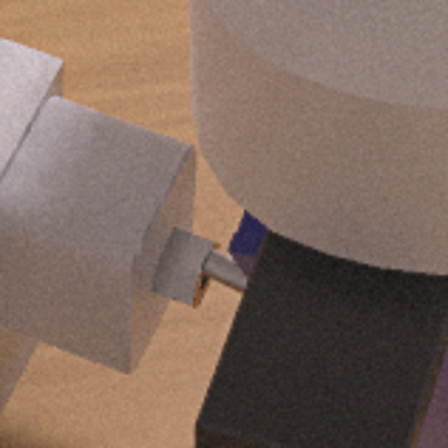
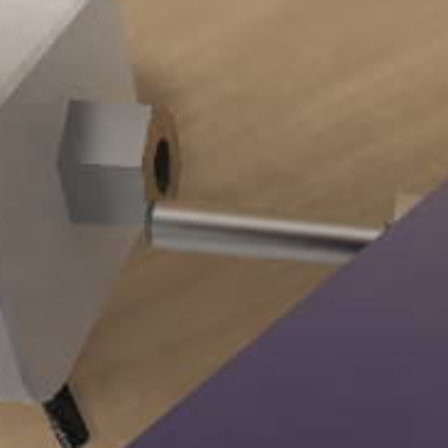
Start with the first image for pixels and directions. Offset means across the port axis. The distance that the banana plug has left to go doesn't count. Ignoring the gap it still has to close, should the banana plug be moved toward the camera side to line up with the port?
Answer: No
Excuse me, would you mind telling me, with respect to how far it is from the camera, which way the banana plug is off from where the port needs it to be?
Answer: Too near the camera
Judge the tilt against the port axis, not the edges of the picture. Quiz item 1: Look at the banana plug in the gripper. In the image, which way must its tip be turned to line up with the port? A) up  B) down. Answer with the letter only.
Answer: B
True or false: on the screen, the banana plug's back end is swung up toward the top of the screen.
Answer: False
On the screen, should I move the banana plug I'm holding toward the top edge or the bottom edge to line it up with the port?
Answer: bottom
